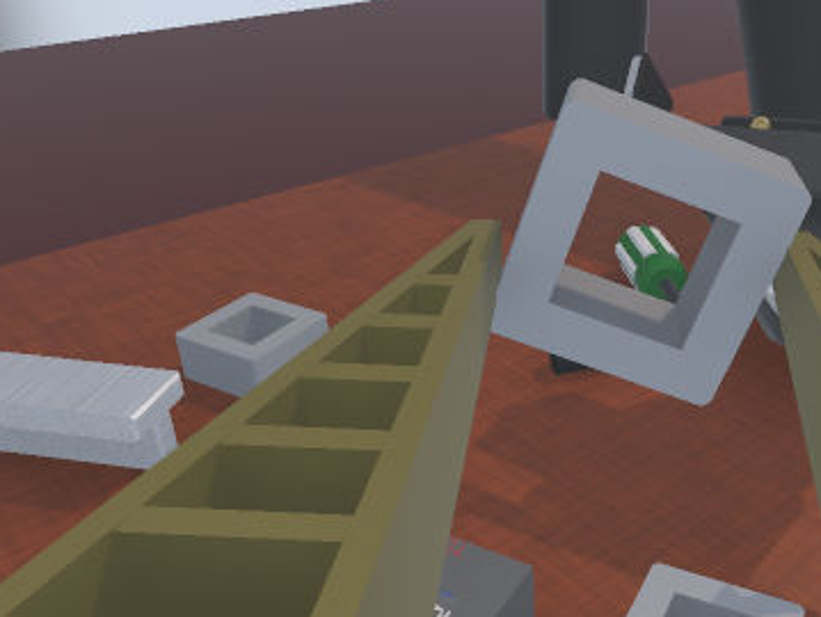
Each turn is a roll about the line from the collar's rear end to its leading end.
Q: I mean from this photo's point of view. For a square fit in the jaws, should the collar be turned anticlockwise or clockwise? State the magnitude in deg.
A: 19.2° anticlockwise
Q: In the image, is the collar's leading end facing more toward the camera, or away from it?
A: Away
